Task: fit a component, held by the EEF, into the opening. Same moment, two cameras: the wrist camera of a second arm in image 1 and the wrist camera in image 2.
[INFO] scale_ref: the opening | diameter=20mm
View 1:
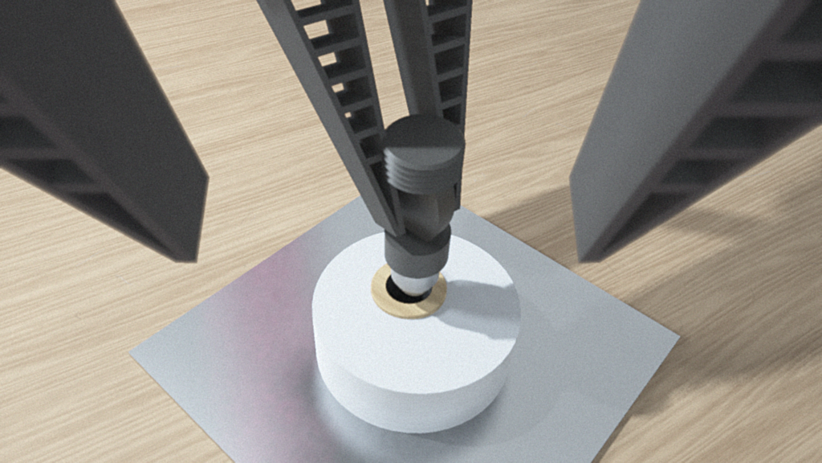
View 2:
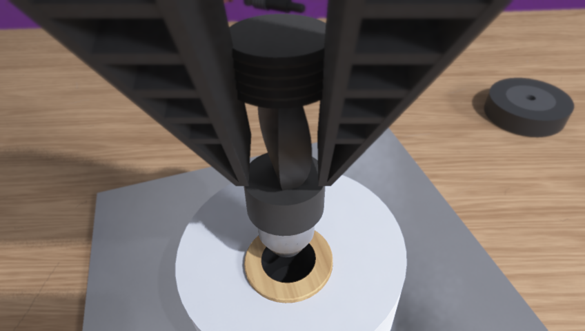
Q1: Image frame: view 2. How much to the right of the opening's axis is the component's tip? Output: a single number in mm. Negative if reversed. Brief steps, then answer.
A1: Tip at (286, 244), opening at (288, 258)
Gap along the axis ≈ 3.6 mm
Pushed straight in, it lands at (287, 250)
Its miss has a component of 0.2 px to the left
Scale that way ≈ 2.72 px/mm
Offset = 0.2 / 2.72 = 0.1 mm
Answer: -0.1

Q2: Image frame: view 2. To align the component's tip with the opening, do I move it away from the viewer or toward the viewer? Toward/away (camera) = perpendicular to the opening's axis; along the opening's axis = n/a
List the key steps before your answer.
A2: View 2: tip at (286, 244), opening at (288, 258)
View 1: tip at (414, 285), opening at (408, 285)
Let g be the gap along the axis, d the offset away from view 2's camera, and s the offset to the right in view 2
s ≈ -0.1 mm
In view 2 it looks 4.8 mm out along the axis: 0.55 g + 0.83 d = 4.8
In view 1 it looks 0.4 mm out along the axis: 0.65 g - 0.57 d - 0.5 s = 0.4
Solving: g = 3.5 mm, d = 3.4 mm
Answer: Toward

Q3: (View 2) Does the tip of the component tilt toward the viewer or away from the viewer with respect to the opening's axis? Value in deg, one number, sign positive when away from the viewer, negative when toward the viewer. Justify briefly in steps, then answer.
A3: If it were straight, the component would be seen about 35° from end-on
It's seen about 38° from end-on
Its back end leans 38 - 35 = 3° away from the viewer, so its tip points toward the viewer
Answer: -3

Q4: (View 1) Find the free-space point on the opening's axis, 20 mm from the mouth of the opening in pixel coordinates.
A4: (411, 252)

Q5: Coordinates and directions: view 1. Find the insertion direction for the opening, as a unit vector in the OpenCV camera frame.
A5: [-0.05, 0.71, 0.70]

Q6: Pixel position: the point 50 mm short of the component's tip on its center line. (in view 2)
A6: (283, 132)

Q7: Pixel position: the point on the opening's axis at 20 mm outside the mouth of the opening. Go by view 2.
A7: (284, 224)

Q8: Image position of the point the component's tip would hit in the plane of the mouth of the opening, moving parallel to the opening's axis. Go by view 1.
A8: (414, 290)

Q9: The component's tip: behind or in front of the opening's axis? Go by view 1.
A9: In front

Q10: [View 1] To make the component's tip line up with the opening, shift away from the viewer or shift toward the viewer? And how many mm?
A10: Away, 2.5 mm
